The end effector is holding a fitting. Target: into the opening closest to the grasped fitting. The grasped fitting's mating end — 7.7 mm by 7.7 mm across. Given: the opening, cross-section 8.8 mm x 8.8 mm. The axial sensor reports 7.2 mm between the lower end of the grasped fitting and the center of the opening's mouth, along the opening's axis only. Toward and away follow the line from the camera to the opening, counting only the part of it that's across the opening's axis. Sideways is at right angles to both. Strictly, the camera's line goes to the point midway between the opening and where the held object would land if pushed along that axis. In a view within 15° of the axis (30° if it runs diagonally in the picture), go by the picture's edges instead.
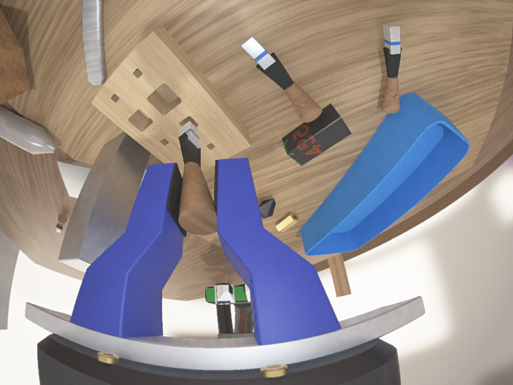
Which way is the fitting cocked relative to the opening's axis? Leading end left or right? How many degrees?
left, 8 degrees
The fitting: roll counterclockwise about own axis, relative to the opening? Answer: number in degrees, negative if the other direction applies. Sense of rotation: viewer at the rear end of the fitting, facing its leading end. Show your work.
Across its leading end, its midline runs from [183, 133] to [194, 125]
Matched to the opening, that would run from [183, 133] to [193, 124]
So it's rolled about 2° clockwise
So: -2
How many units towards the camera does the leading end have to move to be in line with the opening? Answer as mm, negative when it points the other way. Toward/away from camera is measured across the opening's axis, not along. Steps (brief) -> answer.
Leading end at [188, 129], opening at [188, 124]
Gap along the axis ≈ 7.2 mm
Pushed straight in, it lands at [190, 122]
Its miss has a component of 2.7 px closer to the camera
Scale that way ≈ 1.43 px/mm
Offset = 2.7 / 1.43 = 1.9 mm
So: -1.9
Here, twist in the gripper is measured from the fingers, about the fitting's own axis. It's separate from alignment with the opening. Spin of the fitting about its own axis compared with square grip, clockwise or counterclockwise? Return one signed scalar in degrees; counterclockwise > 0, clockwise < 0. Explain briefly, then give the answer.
Across its leading end, its midline runs from [183, 133] to [194, 125]
Square in the fingers, that would run from [181, 130] to [195, 128]
So it's rolled about 30° counterclockwise
So: +30
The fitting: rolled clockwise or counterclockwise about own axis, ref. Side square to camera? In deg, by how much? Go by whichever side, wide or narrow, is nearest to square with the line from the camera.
counterclockwise, 35 degrees
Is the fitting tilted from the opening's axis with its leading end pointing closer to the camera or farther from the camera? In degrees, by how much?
farther, 12 degrees
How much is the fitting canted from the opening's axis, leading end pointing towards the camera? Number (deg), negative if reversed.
-12
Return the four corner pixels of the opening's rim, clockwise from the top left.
[178, 123], [189, 115], [199, 125], [188, 133]
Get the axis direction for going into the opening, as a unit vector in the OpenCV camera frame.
[-0.10, -0.80, 0.59]
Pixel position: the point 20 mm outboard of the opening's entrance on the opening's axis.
[183, 146]
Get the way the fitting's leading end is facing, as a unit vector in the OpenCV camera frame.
[-0.31, -0.69, 0.65]
